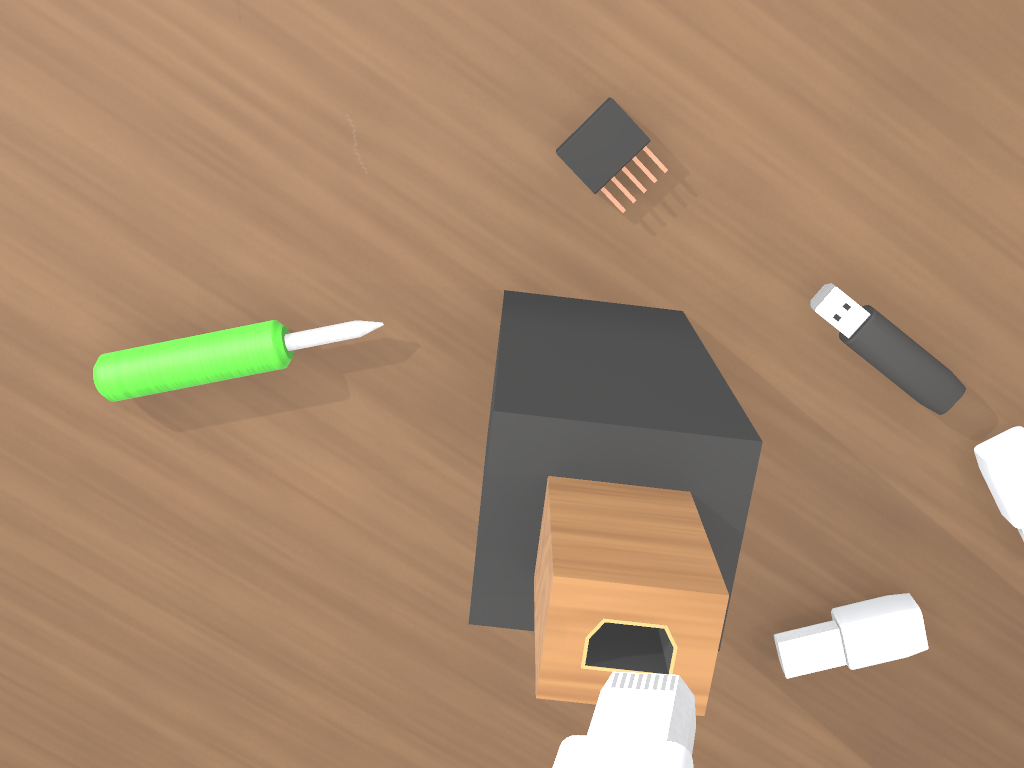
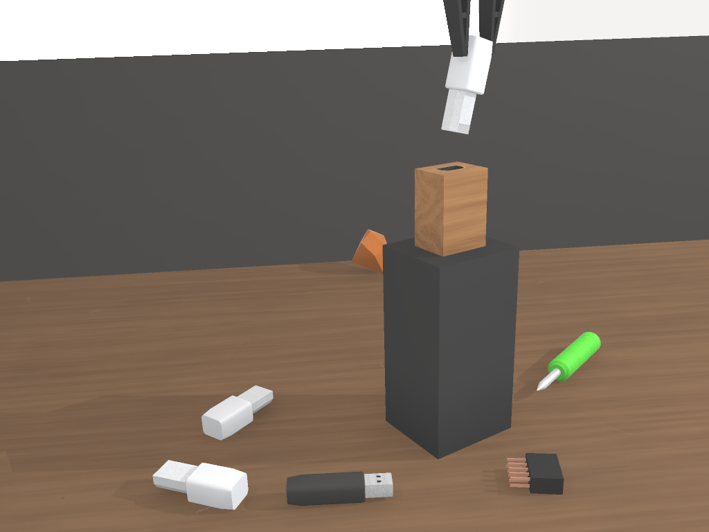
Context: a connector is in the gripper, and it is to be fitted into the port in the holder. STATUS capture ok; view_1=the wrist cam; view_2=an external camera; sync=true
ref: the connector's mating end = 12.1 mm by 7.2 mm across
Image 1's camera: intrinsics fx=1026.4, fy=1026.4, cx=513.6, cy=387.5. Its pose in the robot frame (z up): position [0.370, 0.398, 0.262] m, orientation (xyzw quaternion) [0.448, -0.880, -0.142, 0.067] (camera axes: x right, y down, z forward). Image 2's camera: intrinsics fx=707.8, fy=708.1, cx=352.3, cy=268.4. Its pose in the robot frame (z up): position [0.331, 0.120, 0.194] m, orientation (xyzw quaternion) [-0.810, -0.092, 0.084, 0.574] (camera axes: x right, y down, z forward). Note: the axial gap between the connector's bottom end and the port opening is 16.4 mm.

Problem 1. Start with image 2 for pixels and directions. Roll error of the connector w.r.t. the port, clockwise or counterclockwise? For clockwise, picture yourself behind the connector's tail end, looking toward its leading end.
counterclockwise
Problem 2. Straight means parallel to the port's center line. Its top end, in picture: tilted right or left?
right
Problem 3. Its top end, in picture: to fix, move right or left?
left
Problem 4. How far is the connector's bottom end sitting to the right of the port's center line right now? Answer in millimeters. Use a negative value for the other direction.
1.9
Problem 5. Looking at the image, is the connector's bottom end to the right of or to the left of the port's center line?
right
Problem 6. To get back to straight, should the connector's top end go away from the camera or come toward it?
Toward
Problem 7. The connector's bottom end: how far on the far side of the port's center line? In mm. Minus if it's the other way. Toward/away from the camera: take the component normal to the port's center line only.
-2.4
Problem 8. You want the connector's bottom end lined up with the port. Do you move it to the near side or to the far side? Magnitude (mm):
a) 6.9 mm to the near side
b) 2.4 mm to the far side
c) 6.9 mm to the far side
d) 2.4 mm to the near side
b
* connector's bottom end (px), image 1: (647, 697)
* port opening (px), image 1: (630, 647)
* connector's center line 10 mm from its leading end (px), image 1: (637, 742)
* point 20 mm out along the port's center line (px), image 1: (646, 734)
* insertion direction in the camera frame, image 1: [0.01, -0.31, 0.95]
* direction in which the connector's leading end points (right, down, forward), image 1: [0.25, -0.27, 0.93]
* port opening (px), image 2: (451, 168)
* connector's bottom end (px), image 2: (455, 132)
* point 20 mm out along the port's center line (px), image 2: (451, 123)
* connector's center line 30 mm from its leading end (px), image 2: (470, 61)
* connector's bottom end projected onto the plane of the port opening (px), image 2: (455, 169)
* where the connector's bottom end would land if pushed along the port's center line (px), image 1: (634, 629)
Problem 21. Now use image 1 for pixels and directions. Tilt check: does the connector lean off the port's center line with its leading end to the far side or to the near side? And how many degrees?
far side, 5°
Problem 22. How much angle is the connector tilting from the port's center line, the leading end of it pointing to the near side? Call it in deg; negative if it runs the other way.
-5
